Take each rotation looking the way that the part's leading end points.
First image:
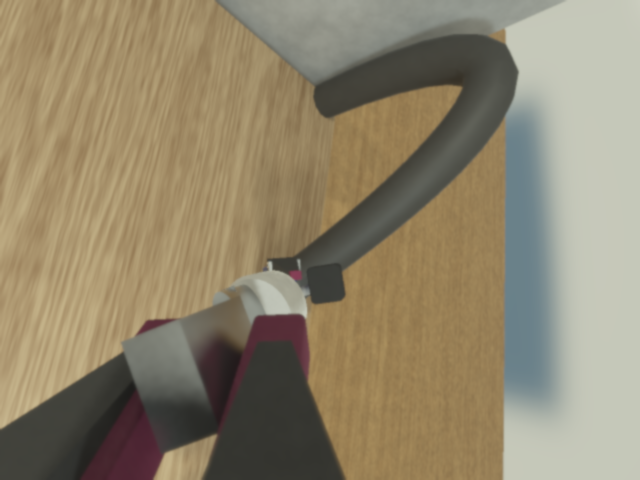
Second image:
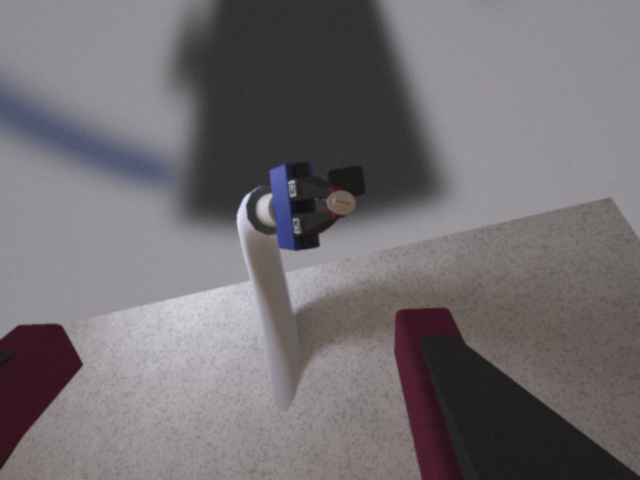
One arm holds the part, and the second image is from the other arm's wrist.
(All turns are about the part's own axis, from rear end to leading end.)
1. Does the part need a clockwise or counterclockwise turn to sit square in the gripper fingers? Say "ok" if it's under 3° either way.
Clockwise
